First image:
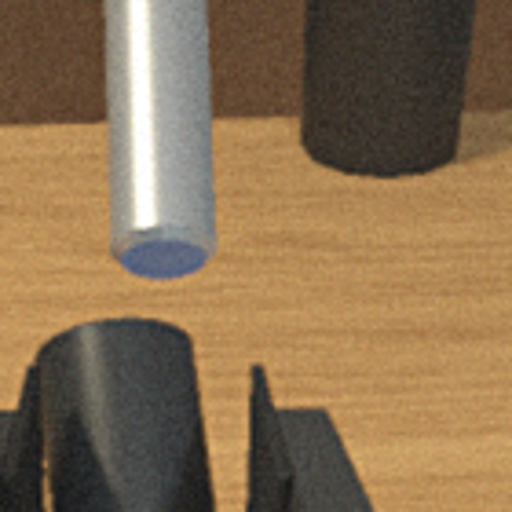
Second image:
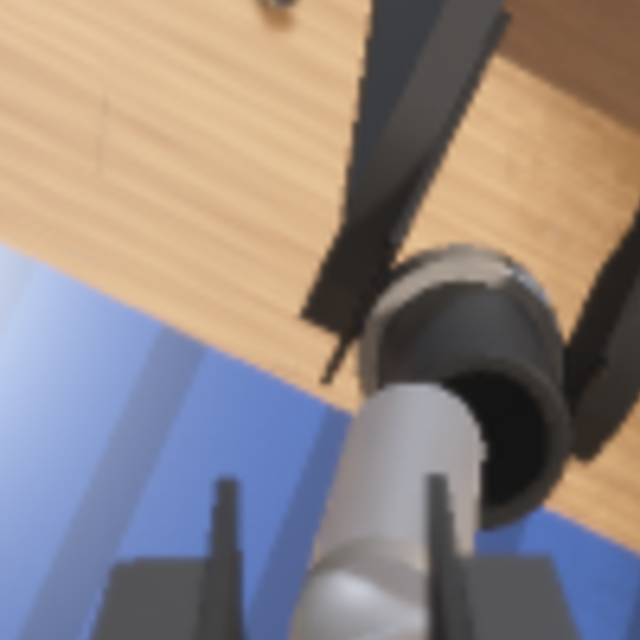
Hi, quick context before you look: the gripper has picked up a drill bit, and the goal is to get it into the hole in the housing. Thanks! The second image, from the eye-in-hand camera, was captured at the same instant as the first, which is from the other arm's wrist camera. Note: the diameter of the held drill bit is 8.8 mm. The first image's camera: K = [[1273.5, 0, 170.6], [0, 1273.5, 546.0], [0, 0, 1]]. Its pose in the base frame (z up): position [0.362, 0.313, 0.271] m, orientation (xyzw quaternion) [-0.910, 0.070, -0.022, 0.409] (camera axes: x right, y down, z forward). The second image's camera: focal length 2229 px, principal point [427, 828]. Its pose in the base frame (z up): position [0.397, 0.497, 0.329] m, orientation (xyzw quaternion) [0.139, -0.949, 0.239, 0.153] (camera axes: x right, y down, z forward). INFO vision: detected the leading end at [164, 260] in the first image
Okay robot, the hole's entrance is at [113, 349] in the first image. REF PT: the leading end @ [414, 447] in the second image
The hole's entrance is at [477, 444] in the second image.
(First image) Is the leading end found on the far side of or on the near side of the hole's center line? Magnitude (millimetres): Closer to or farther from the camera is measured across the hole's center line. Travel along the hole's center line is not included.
far side, 0.3 mm
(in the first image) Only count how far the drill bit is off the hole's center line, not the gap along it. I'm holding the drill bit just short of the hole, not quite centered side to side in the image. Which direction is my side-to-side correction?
Leftward.
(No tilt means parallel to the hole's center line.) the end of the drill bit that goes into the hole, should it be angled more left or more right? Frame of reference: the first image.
right
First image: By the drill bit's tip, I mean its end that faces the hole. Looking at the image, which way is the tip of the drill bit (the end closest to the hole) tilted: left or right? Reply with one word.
left
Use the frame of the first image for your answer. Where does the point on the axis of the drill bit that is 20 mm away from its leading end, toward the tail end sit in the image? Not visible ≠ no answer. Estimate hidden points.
[157, 47]
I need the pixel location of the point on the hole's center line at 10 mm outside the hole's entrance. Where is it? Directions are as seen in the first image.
[98, 236]
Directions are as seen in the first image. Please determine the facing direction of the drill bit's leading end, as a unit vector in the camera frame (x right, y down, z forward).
[0.03, 0.97, -0.25]
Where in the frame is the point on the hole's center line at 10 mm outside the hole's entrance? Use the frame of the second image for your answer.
[487, 493]
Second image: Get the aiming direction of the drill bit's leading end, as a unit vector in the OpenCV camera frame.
[0.05, -0.43, 0.90]
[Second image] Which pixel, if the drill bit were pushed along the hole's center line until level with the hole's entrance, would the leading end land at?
[409, 413]
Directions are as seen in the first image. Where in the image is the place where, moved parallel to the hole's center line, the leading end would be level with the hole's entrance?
[175, 342]
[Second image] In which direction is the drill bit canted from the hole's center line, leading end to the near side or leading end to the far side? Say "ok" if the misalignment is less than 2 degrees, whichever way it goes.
far side
